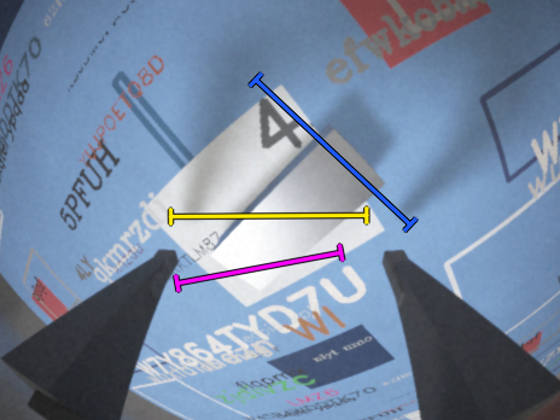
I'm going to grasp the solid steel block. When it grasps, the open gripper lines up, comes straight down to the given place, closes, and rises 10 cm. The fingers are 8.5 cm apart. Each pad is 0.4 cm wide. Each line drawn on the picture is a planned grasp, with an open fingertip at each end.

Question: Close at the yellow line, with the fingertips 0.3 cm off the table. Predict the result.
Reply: It's held firmly, and lifts cleanly.
